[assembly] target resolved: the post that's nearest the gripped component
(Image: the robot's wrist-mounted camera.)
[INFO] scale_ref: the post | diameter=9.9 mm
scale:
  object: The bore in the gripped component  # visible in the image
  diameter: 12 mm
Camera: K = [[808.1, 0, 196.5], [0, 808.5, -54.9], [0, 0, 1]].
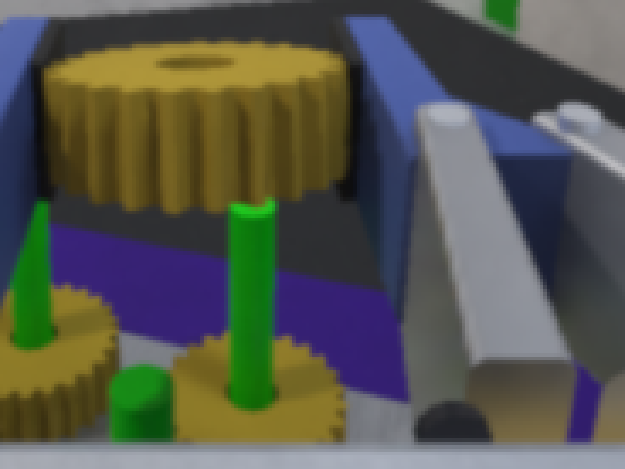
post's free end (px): [142, 386]
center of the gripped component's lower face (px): [198, 161]
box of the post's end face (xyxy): [109, 363, 174, 411]
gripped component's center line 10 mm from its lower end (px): [196, 93]
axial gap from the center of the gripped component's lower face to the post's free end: 36.2 mm
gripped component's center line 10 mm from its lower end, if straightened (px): [197, 96]
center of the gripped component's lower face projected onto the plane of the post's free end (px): [200, 379]
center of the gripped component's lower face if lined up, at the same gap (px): [136, 166]

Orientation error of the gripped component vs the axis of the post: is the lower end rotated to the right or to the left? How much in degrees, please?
right, 1°

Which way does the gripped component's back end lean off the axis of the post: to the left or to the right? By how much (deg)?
left, 1°

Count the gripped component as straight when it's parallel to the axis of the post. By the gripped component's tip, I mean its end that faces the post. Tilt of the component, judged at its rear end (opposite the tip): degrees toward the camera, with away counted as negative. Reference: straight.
-10°

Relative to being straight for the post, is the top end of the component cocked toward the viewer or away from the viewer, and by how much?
Away from the viewer, 10°
